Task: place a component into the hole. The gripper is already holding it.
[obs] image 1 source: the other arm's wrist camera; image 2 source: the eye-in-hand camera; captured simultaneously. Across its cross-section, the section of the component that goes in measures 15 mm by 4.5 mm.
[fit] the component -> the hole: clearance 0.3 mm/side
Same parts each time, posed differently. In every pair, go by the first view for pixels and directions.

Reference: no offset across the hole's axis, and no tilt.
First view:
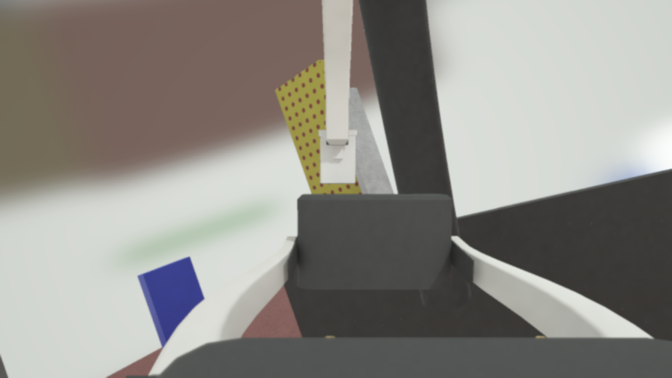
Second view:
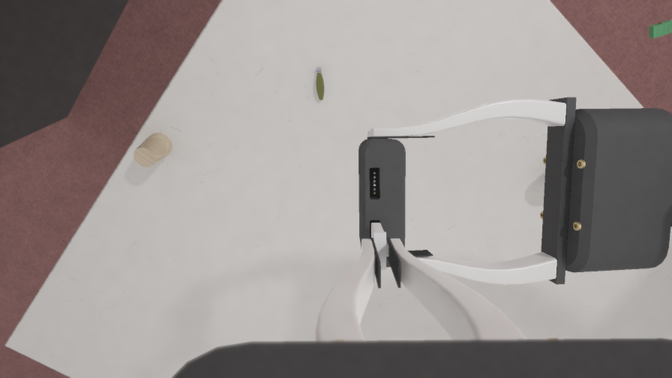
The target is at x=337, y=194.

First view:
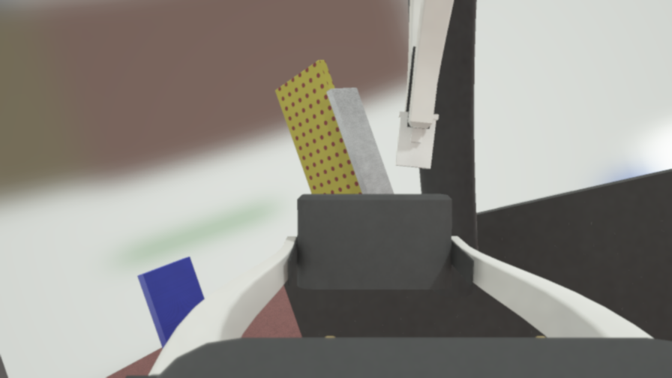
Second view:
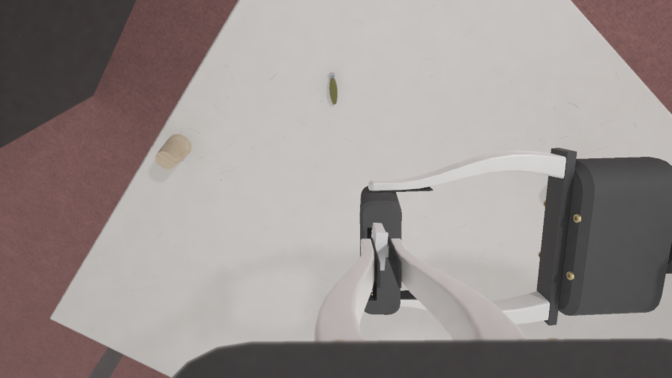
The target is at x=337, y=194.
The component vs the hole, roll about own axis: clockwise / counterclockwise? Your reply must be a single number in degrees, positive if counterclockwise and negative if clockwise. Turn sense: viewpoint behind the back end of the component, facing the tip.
-5.8
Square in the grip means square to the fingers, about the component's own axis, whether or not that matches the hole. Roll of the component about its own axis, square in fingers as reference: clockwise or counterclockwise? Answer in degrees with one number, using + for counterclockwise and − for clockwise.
-5.8
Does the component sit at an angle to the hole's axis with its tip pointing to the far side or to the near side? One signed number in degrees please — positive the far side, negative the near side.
2.9
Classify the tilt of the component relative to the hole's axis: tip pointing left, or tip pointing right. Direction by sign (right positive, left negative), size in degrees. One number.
-5.8
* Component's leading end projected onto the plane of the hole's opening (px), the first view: x=412, y=194
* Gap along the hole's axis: 11.9 mm
